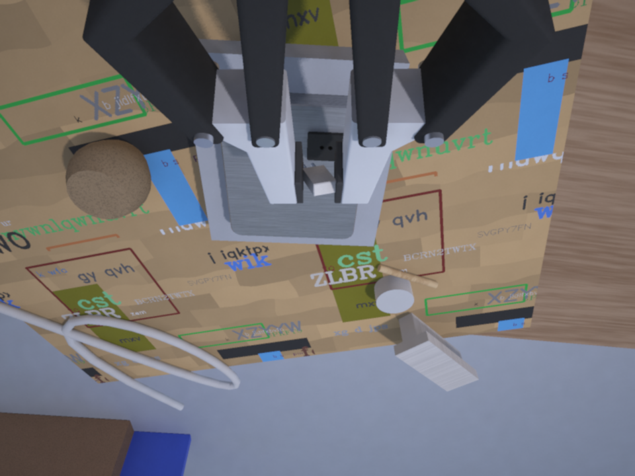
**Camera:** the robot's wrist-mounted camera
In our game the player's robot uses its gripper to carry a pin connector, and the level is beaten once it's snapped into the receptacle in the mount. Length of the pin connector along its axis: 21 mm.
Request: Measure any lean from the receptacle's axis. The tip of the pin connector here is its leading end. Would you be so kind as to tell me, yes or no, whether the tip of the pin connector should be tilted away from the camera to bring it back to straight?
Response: No
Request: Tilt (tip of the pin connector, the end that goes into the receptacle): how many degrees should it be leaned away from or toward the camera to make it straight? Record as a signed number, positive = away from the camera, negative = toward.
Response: -8.6°
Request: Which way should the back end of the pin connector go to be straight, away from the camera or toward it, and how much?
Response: Away from the camera, 8.6 degrees.
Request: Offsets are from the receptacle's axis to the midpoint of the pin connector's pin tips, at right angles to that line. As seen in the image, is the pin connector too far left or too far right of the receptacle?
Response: Too far left
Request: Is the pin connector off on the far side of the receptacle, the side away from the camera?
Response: No
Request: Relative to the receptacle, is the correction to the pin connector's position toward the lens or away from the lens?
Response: Away from the lens
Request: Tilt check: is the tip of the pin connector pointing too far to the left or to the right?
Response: left
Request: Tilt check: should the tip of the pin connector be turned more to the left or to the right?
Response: right
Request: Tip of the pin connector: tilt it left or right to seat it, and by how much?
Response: Right by 17.5°
